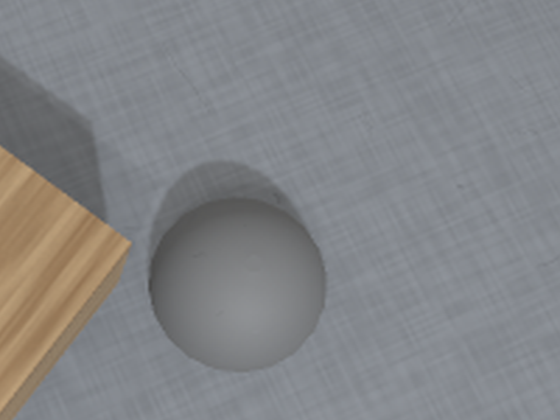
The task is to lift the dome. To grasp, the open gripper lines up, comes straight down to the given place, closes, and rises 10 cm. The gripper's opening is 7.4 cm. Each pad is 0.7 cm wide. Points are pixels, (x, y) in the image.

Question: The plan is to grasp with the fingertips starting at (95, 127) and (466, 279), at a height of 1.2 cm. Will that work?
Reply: No
